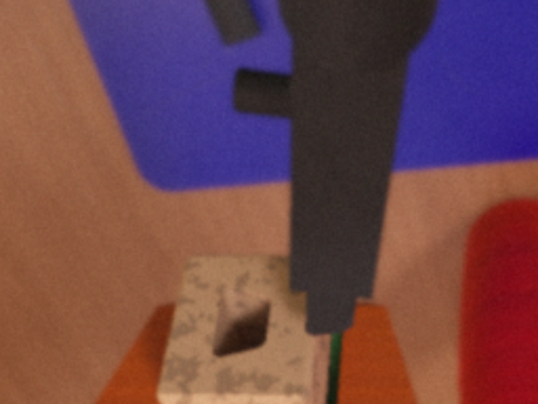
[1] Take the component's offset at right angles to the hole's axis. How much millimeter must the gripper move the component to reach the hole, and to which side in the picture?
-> 6.2 mm to the left

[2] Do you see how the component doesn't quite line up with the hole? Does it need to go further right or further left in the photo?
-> It needs to go further left.

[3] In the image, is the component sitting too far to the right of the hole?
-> Yes

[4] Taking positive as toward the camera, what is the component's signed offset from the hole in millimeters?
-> +2.3 mm

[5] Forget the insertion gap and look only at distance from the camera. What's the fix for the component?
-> Move it away from the camera.

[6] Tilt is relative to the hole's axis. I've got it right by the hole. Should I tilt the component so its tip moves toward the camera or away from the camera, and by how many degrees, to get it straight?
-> Tip toward the camera, 2°

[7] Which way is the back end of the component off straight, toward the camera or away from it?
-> Toward the camera, by 2°.

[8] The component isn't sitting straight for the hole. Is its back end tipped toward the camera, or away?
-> Toward

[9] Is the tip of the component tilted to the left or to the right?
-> The tip is tilted to the left.

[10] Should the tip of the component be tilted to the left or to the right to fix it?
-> The tip should be tilted to the right.
